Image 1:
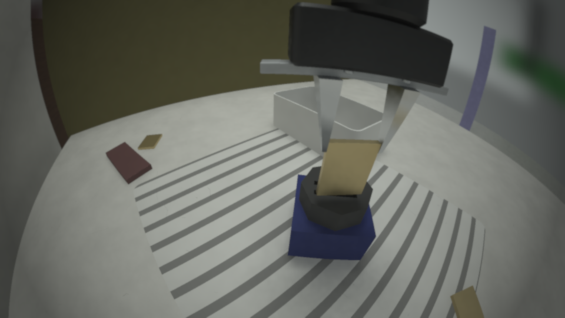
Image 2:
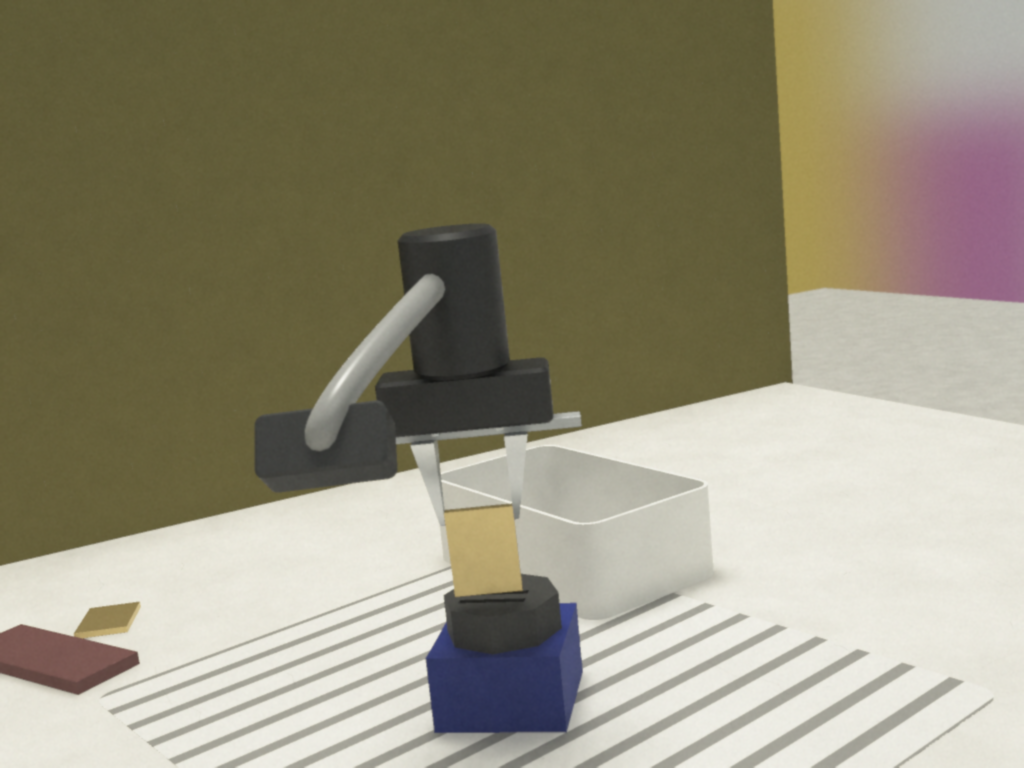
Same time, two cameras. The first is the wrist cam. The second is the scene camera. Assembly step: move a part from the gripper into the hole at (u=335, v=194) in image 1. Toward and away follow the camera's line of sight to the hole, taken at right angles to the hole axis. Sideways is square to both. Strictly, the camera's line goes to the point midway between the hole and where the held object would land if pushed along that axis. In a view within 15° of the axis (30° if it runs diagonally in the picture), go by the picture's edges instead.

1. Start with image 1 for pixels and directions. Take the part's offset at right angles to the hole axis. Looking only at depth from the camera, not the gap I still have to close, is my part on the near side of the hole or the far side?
It's on the near side.

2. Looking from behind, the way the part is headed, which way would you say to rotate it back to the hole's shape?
Clockwise.

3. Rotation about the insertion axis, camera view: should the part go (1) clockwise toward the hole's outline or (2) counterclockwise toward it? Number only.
1

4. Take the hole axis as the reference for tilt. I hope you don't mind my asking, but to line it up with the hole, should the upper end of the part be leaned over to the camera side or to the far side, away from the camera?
Far side

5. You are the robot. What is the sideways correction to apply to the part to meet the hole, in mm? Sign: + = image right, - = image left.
-2 mm

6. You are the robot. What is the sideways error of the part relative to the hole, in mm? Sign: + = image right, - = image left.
+2 mm

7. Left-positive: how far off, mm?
-2 mm
